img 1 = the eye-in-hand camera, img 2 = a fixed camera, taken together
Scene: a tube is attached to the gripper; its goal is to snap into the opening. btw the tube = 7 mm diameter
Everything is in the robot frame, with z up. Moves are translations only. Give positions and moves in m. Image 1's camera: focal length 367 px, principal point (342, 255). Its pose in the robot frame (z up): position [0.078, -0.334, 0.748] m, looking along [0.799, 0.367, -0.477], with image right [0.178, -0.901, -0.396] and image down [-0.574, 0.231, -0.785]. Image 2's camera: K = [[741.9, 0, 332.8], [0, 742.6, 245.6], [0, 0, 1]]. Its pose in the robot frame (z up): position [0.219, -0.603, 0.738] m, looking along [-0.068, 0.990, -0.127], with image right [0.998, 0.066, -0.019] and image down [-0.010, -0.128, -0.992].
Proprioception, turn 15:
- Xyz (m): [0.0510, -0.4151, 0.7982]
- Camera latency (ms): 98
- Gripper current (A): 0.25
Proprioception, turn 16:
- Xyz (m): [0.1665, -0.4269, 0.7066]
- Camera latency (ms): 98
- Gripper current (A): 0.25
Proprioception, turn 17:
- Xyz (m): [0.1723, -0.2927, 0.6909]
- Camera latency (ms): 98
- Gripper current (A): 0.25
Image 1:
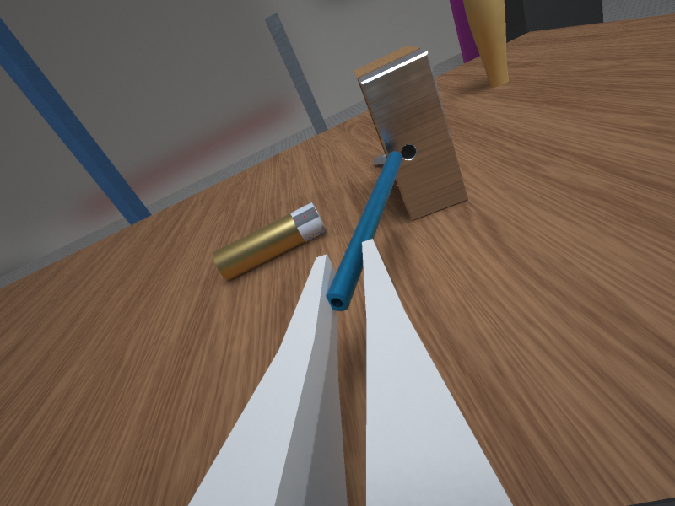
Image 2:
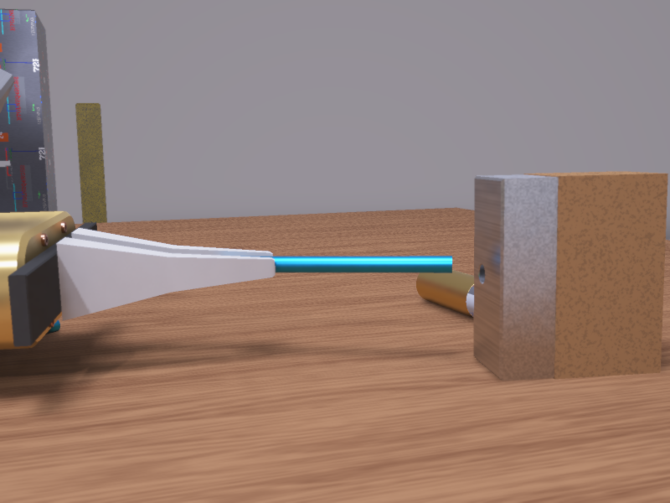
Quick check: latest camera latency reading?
98 ms

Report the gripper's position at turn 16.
[0.1665, -0.4269, 0.7066]

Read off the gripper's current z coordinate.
0.6909
